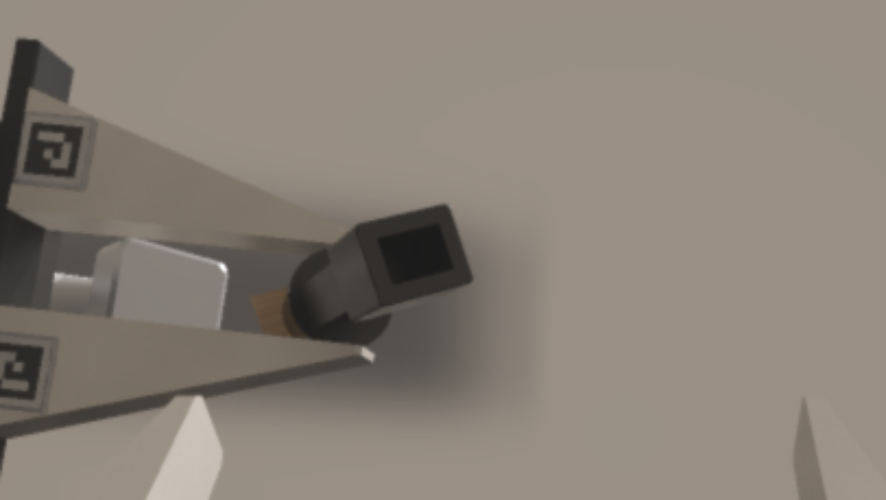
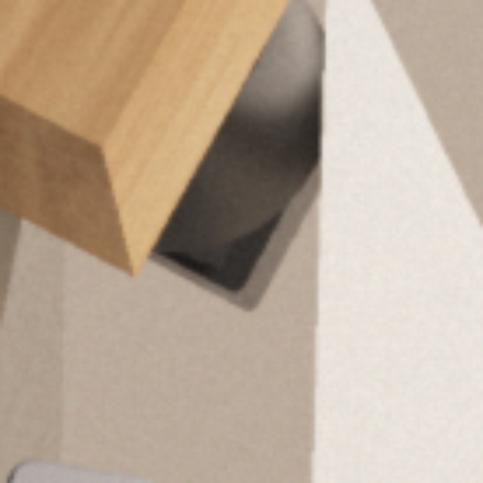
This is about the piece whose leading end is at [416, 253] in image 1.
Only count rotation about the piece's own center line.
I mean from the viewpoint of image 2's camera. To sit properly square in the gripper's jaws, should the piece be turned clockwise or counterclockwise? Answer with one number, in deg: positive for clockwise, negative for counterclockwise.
-27

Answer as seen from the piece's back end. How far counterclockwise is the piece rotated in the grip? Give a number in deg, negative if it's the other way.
-27

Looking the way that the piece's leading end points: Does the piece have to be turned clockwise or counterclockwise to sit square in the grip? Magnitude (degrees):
Counterclockwise, 27°

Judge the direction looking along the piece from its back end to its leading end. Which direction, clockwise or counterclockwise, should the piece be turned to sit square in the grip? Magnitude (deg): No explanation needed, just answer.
Counterclockwise, 27°
